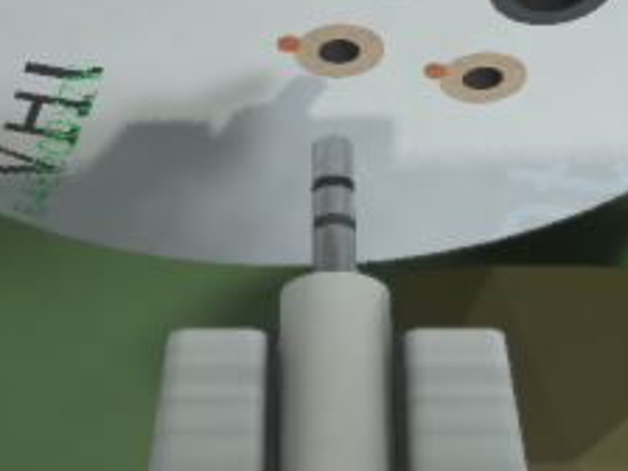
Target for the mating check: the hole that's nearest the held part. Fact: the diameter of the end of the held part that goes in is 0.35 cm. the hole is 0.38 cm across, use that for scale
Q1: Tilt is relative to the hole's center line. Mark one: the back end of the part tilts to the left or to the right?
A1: left
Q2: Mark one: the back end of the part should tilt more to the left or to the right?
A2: right
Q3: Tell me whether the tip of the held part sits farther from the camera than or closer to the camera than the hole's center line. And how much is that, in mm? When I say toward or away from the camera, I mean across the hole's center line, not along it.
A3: 0 mm
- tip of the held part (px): (332, 142)
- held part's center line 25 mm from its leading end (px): (336, 437)
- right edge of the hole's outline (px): (360, 50)
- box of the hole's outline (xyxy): [317, 38, 360, 63]
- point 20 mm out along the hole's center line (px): (350, 258)
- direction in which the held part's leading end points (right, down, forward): [0.01, -0.75, 0.66]
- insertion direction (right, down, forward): [-0.02, -0.74, 0.67]
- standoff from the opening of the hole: 9 mm
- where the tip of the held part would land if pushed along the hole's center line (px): (328, 55)
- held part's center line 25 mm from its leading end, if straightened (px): (347, 437)
